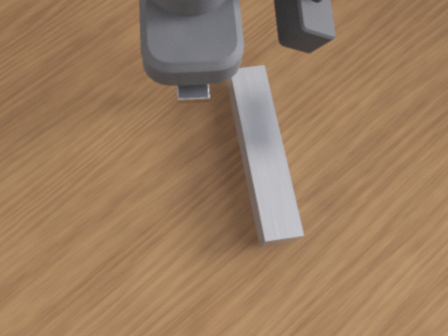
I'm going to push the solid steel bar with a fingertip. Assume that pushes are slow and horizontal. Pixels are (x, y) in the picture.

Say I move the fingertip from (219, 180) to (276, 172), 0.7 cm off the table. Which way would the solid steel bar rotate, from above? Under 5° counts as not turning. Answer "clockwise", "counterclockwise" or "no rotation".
counterclockwise
